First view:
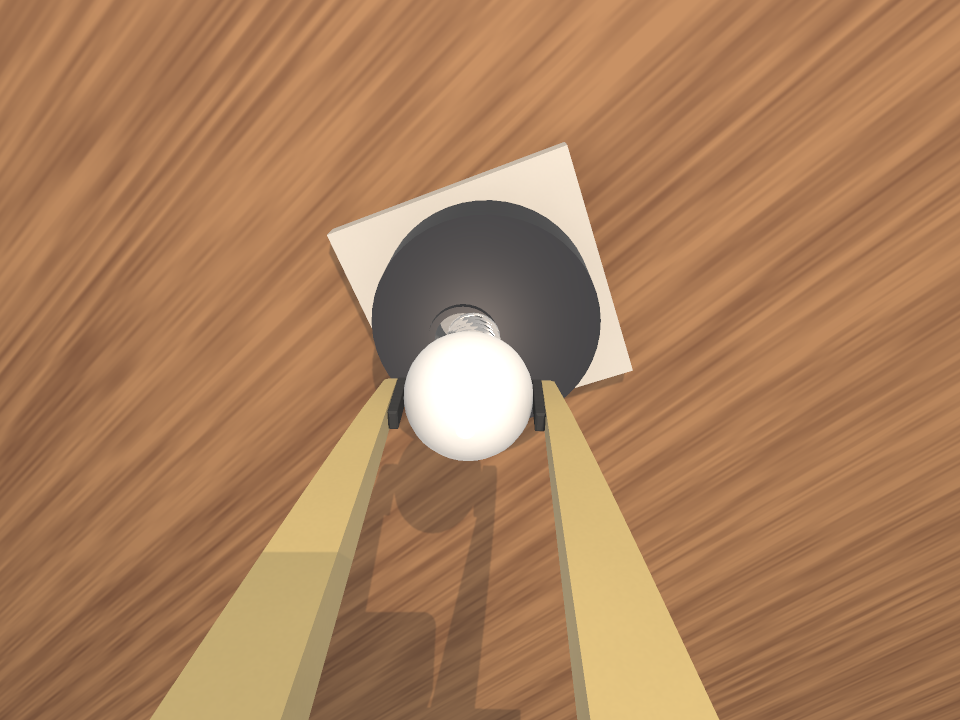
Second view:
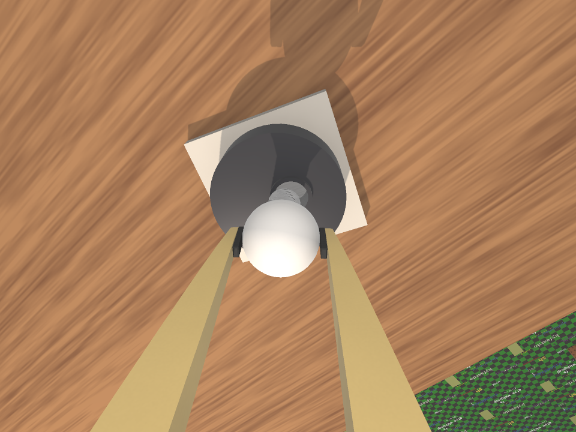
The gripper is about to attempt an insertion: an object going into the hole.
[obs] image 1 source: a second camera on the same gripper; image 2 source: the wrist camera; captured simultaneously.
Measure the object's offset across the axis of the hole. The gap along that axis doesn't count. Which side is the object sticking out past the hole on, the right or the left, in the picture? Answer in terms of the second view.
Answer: left

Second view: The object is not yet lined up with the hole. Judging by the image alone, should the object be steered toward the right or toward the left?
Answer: Toward the right

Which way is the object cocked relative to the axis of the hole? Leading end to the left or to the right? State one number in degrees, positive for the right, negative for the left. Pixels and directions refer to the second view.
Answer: 0

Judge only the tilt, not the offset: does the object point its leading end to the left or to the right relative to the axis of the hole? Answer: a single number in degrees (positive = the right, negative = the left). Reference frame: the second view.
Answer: 0

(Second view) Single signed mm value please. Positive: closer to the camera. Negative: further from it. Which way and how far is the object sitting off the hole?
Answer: -2.2

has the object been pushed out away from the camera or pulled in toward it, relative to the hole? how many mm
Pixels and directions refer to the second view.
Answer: pushed out away from the camera, 2.2 mm
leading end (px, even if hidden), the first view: (473, 336)
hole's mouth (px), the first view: (463, 339)
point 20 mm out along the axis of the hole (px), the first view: (459, 368)
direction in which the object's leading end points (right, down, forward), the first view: [0.03, -0.44, 0.90]
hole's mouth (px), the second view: (290, 197)
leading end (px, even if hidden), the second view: (284, 202)
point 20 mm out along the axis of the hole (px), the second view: (290, 214)
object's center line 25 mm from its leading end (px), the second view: (282, 225)
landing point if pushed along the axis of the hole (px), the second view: (284, 201)
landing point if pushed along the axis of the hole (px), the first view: (474, 333)
